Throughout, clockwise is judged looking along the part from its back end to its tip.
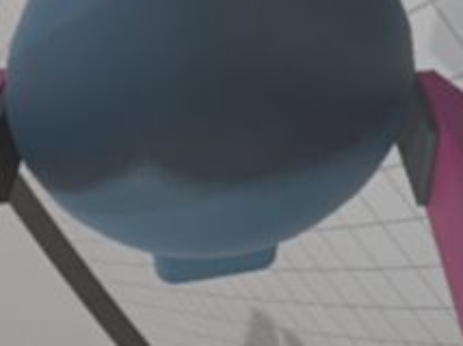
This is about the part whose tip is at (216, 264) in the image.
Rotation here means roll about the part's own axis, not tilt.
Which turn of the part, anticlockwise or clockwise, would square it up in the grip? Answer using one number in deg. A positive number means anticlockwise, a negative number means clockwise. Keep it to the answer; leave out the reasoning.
-11
